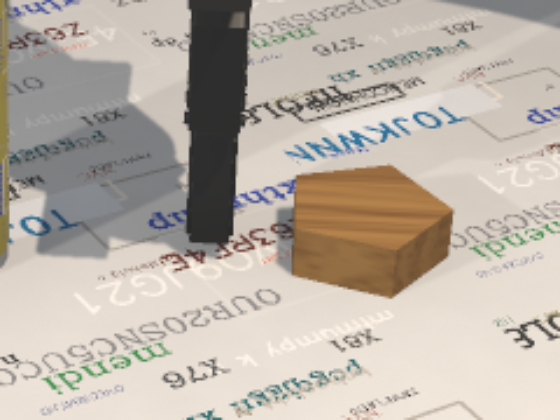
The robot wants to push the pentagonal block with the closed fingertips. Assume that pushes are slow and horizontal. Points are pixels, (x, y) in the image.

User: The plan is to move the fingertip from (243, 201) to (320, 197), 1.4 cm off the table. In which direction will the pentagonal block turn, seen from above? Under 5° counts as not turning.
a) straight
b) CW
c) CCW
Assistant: b
